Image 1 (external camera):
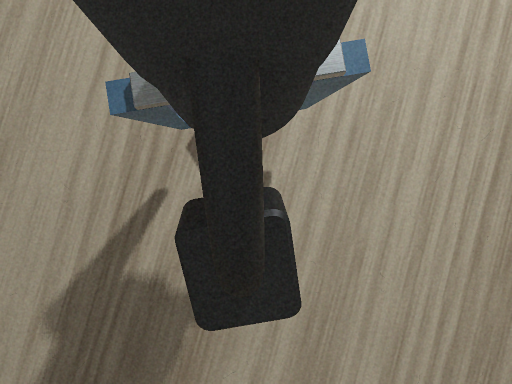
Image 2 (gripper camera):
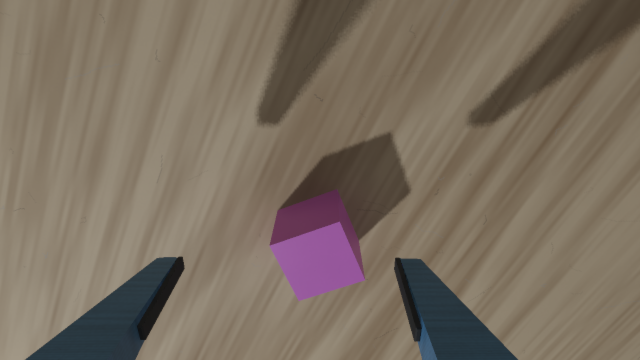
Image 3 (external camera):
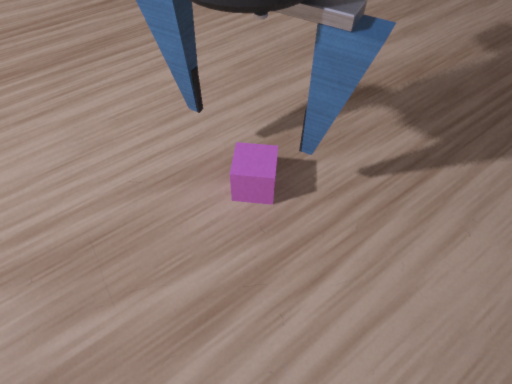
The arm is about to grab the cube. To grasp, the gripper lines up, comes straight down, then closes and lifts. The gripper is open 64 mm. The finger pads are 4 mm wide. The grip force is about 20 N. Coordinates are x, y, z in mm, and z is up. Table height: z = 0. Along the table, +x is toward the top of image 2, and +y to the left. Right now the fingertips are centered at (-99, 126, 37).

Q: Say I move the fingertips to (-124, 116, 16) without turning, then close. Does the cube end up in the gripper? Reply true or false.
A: false

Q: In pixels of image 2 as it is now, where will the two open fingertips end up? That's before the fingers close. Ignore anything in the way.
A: (238, 283) and (405, 284)
